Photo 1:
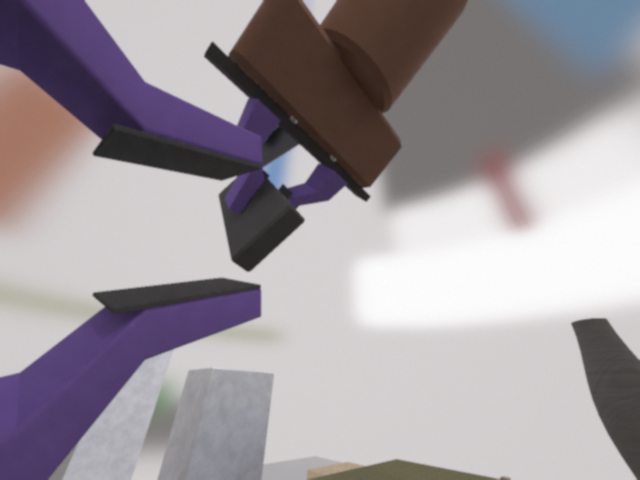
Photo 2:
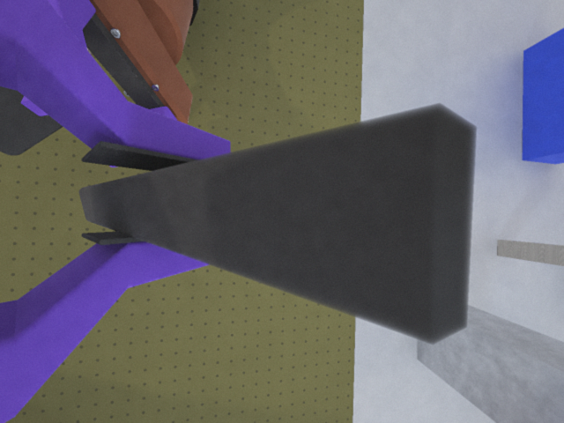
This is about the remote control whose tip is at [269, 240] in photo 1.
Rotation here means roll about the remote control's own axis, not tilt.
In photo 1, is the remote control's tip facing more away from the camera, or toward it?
Toward
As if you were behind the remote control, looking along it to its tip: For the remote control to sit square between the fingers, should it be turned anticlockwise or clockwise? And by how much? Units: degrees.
11° clockwise
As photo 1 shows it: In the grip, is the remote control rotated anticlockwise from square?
No
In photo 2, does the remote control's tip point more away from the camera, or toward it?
Away
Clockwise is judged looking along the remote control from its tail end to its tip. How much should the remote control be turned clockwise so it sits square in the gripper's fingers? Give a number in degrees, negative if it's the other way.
11
